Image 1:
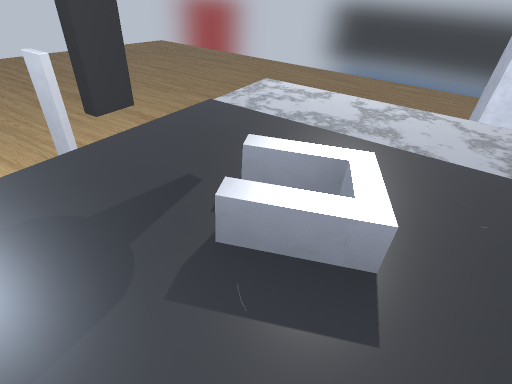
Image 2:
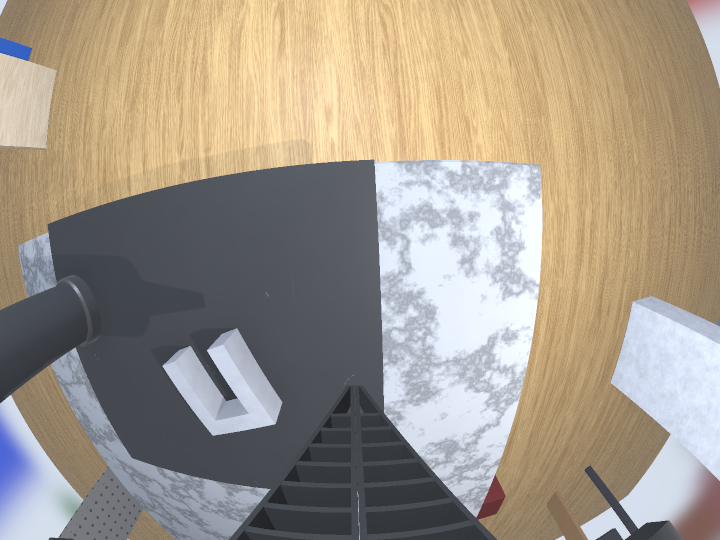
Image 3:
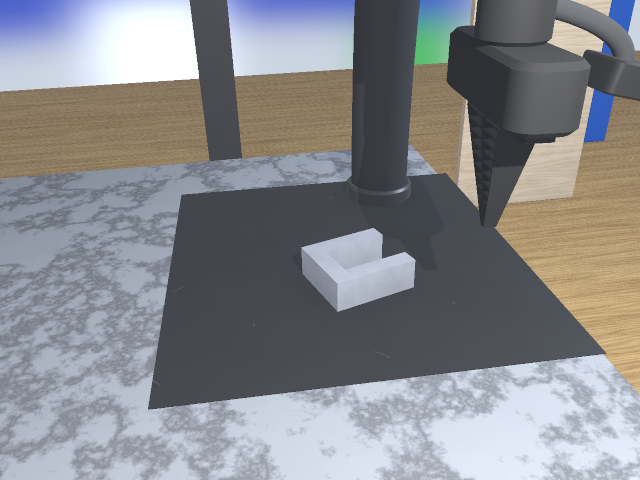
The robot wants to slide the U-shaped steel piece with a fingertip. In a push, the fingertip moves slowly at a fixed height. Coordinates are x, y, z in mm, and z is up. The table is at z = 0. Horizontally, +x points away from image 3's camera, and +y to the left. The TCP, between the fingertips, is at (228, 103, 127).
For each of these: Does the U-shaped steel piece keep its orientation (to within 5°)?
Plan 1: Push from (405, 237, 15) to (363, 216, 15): Yes.
